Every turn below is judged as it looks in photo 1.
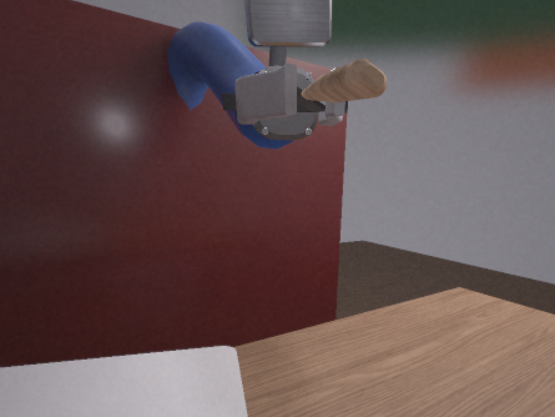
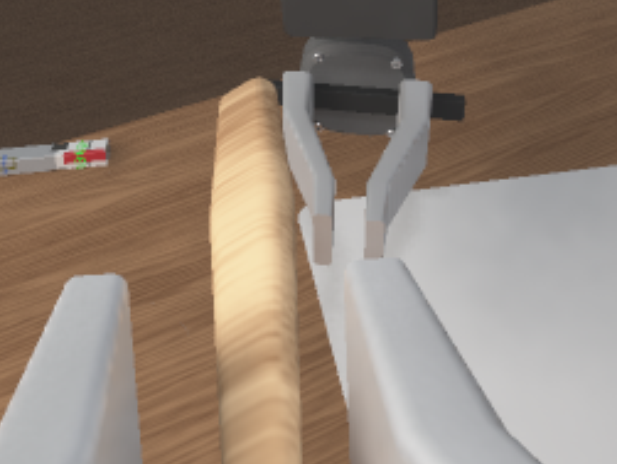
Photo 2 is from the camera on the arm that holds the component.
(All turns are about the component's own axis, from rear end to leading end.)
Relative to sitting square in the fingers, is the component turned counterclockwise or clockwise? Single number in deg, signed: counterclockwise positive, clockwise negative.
-29
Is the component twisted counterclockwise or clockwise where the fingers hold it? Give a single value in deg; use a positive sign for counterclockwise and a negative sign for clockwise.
-29
